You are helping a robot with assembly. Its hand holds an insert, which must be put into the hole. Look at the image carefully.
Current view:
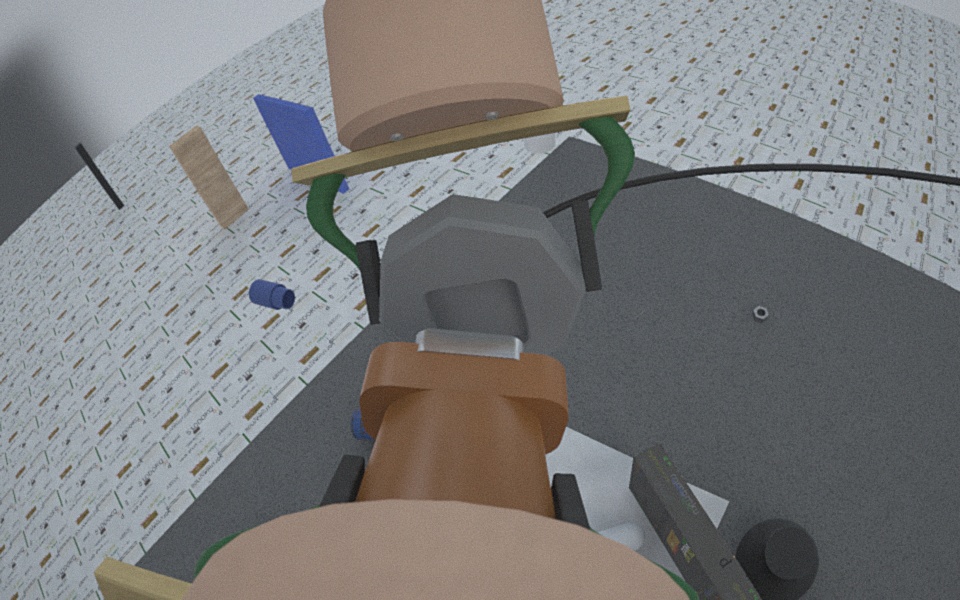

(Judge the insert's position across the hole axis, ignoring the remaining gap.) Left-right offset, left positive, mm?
2.4 mm
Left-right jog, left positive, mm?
-2.4 mm
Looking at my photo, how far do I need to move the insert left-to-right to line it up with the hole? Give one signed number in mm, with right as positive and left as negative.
+2.4 mm
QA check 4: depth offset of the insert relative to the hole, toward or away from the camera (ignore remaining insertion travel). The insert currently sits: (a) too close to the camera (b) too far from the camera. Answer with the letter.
a
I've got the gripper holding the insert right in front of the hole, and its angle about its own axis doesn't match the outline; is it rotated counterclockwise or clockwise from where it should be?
It's rotated 18° clockwise from where it should be.
